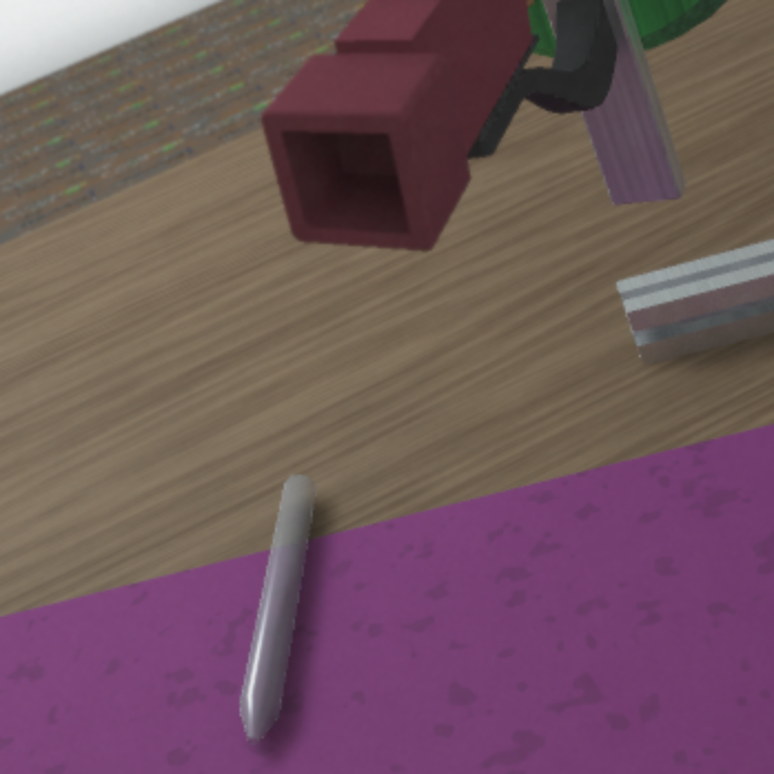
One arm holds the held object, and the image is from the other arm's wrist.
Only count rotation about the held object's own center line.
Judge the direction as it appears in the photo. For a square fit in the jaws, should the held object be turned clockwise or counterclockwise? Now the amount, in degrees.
10° counterclockwise

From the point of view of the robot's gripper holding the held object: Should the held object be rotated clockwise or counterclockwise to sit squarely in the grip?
clockwise

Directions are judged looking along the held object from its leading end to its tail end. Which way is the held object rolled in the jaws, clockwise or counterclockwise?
clockwise
